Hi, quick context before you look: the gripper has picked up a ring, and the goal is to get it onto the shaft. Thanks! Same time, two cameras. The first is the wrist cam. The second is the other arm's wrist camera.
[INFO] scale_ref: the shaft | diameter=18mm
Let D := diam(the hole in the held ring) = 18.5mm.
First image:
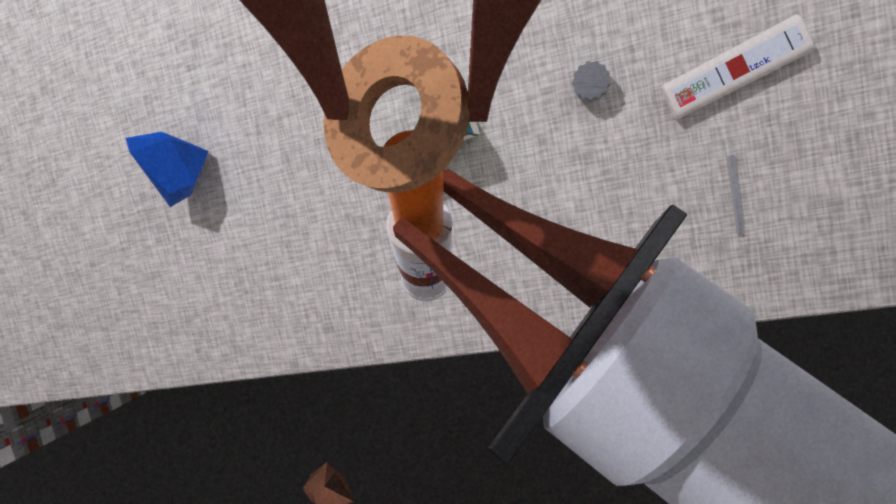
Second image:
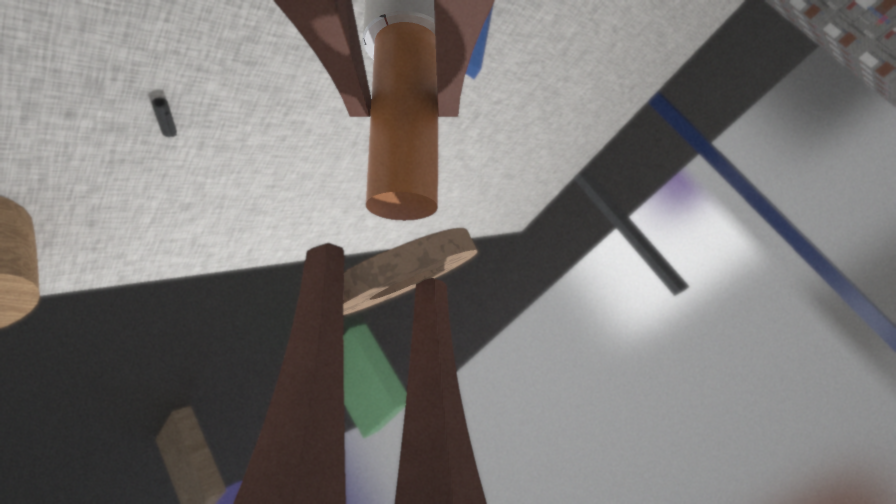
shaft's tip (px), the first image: (411, 157)
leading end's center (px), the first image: (399, 118)
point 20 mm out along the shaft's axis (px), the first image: (406, 118)
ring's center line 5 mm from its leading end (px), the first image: (390, 112)
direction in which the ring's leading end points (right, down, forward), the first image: [0.39, 0.10, 0.92]
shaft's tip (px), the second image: (401, 207)
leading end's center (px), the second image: (394, 262)
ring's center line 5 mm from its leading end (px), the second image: (402, 280)
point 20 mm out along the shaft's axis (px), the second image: (399, 284)
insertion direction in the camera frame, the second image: [0.00, -0.95, 0.32]
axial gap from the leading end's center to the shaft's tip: 12.9 mm
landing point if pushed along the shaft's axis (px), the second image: (396, 214)
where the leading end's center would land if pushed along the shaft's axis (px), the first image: (403, 144)
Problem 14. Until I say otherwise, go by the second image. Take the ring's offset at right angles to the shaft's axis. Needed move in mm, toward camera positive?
4.8 mm
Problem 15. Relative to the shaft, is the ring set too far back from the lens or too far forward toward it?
Too far back from the lens, 4.8 mm.
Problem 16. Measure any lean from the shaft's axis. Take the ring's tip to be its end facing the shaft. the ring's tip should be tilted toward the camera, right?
no
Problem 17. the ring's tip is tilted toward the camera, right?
yes
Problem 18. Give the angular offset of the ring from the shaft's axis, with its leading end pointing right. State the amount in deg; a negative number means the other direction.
-25.1
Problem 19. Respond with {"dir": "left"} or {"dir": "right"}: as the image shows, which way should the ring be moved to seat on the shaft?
{"dir": "right"}
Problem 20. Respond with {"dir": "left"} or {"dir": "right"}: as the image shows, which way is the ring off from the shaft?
{"dir": "left"}
